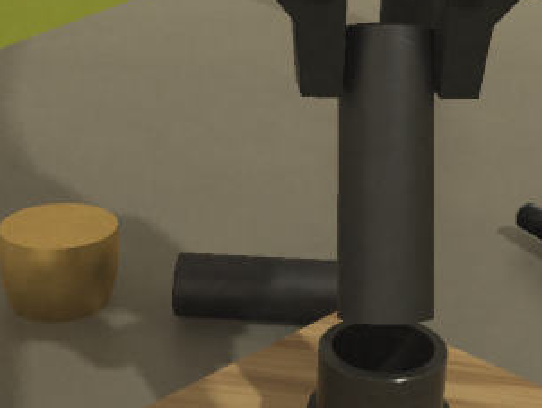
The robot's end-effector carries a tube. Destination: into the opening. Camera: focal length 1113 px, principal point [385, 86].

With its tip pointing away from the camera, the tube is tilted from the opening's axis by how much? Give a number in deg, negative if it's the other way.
-20
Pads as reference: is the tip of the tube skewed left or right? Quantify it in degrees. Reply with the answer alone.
0 deg
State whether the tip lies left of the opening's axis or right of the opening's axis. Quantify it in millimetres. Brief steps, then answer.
Tip at [386, 317], opening at [383, 345]
Gap along the axis ≈ 6.9 mm
Pushed straight in, it lands at [384, 343]
Its miss has a component of 0.8 px right
Scale that way ≈ 4.28 px/mm
Offset = 0.8 / 4.28 = 0.2 mm
Answer: Right, 0.2 mm
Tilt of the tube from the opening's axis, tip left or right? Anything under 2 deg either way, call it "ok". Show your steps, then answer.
Tip at [386, 317]
50 mm back along its center line: [386, 101]
If it were straight, that would be at [399, 111]
The difference has a component of 14.3 px left
At about 4.39 px/mm, that's 14.3 / 4.39 = 3.3 mm
Its top leans asin(3.3 / 50) = 4° that way, so its tip points right
Answer: Right
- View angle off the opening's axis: 61 deg
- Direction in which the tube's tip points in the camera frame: [0.00, 1.00, -0.06]
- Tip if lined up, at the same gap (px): [385, 319]
